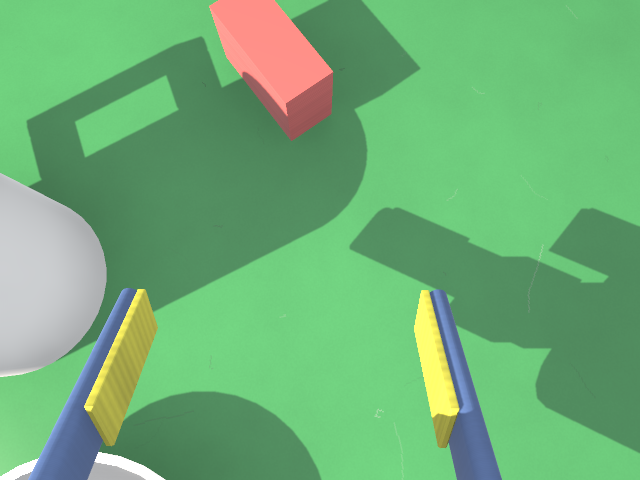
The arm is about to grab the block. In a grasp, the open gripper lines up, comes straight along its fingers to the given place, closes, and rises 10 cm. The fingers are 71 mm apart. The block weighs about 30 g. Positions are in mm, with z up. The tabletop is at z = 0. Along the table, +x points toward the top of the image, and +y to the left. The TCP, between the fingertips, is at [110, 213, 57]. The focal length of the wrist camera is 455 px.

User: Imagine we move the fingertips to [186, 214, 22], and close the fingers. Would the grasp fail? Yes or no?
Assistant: Yes

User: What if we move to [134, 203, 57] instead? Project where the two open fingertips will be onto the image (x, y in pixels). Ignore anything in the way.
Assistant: [193, 221] and [448, 222]

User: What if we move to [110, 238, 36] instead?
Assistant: [96, 312] and [323, 313]

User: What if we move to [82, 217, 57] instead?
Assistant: [128, 417] and [406, 418]

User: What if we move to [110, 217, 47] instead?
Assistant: [150, 310] and [395, 311]

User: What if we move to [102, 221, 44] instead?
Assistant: [138, 339] and [381, 340]

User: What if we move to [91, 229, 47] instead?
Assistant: [101, 378] and [353, 379]
